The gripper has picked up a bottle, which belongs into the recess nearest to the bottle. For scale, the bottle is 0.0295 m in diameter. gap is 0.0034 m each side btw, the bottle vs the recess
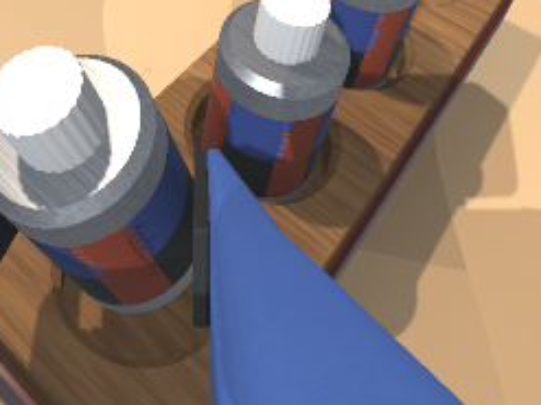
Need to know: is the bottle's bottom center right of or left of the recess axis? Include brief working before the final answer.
Bottom at (141, 236), recess at (146, 261)
Gap along the axis ≈ 8.4 mm
Pushed straight in, it lands at (139, 255)
Its miss has a component of 7.4 px left
Scale that way ≈ 4.67 px/mm
Offset = 7.4 / 4.67 = 1.6 mm
Answer: Left
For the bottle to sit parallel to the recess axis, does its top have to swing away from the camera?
Yes
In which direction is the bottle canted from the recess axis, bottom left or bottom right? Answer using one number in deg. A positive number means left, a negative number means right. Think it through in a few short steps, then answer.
Bottom at (141, 236)
50 mm back along its center line: (58, 122)
If it were straight, that would be at (153, 86)
The difference has a component of 89.7 px left
At about 6.33 px/mm, that's 89.7 / 6.33 = 14.2 mm
Its top leans asin(14.2 / 50) = 16° that way, so its bottom points right
Answer: -16
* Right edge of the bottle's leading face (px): (201, 235)
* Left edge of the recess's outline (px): (62, 255)
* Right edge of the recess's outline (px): (230, 268)
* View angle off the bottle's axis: 25°
